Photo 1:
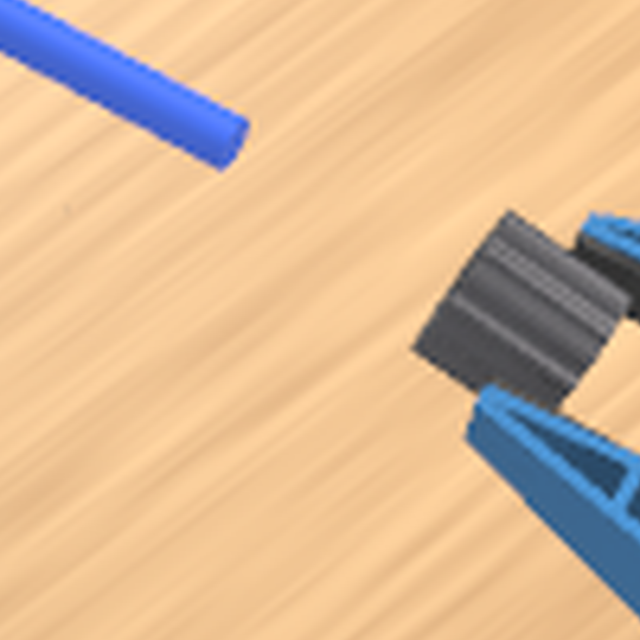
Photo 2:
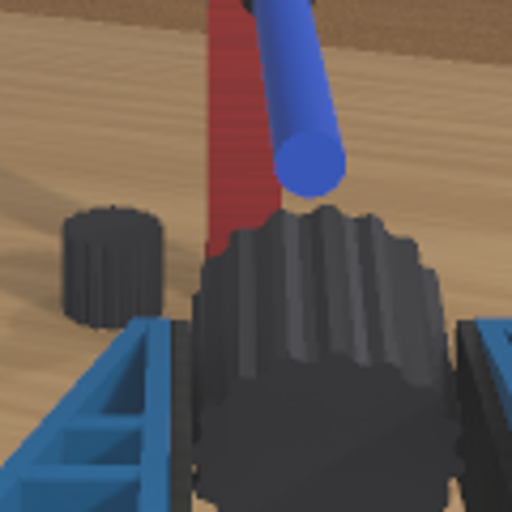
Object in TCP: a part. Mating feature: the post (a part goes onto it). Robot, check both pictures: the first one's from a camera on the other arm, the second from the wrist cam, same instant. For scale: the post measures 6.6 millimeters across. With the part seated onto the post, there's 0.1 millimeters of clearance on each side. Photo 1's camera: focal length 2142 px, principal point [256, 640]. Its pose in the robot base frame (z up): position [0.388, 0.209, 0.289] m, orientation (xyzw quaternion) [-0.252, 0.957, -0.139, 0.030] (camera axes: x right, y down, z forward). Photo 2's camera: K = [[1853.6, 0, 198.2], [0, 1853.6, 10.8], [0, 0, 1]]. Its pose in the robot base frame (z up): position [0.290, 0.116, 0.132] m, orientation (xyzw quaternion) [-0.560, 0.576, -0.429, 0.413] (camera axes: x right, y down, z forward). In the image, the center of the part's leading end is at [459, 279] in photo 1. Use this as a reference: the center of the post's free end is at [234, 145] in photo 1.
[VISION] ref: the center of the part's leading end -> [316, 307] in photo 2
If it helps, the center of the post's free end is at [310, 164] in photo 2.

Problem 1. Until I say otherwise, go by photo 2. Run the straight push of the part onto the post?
No. Swing the part's back end 4 degrees right and 12 degrees toward the camera, pivoting on its leading end. Move the part 2 mm right and 1 mm away from the camera. Then guide it straight on.
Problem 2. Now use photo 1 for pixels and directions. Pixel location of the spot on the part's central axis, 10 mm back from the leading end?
[532, 330]
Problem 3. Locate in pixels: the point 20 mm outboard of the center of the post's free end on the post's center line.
[385, 227]
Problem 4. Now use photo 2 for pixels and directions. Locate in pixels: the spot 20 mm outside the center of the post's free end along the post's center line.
[326, 254]
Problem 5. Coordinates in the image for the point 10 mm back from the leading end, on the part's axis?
[321, 395]
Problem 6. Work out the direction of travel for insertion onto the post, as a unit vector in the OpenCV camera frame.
[-0.01, -0.29, 0.96]
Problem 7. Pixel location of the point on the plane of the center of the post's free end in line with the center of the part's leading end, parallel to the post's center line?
[293, 160]
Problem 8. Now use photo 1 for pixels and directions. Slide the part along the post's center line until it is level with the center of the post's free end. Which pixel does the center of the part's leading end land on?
[227, 154]
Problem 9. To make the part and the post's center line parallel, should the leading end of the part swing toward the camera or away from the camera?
away
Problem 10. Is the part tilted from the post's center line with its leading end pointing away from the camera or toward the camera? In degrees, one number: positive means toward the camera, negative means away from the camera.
11
